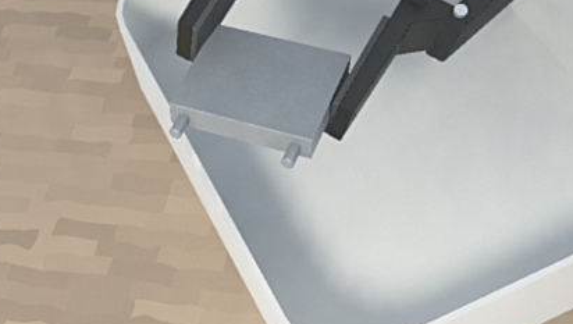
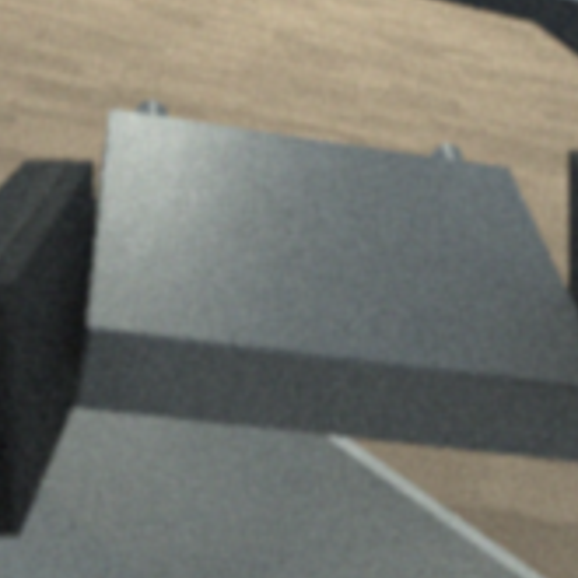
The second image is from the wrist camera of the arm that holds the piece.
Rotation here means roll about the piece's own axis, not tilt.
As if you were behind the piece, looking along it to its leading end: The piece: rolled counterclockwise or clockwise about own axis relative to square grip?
clockwise
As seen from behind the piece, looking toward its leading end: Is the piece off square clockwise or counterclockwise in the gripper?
clockwise
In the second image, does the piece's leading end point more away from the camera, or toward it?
away
